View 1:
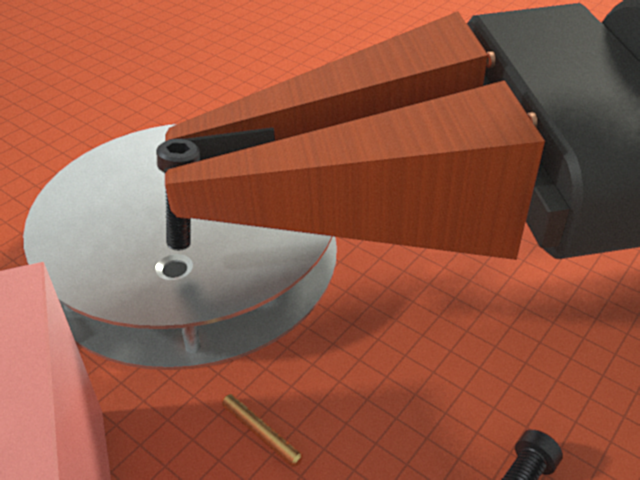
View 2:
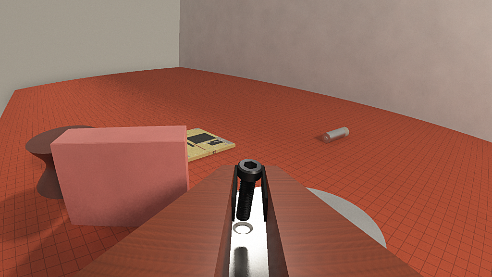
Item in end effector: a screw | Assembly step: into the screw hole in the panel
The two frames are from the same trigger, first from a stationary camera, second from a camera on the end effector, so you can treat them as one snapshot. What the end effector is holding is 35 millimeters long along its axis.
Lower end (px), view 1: [178, 243]
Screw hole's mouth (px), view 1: [174, 266]
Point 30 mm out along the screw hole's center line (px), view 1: [159, 196]
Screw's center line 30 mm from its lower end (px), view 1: [178, 163]
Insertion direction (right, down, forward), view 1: [0.00, 0.73, 0.68]
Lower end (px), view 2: [242, 216]
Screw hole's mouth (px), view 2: [242, 227]
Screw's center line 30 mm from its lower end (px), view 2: [249, 173]
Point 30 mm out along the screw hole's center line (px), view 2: [244, 184]
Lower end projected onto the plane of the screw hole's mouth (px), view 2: [242, 230]
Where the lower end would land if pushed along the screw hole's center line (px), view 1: [183, 266]
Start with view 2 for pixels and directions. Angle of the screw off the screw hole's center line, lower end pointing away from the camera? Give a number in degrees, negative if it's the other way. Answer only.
8
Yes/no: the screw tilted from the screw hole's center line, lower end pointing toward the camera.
No
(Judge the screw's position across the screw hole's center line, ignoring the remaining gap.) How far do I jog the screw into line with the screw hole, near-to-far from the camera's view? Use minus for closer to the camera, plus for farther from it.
+2.9 mm
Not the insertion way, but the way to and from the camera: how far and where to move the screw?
2.9 mm farther from the camera
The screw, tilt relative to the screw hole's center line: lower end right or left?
Left
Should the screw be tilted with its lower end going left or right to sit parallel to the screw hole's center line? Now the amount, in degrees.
Right, 4°
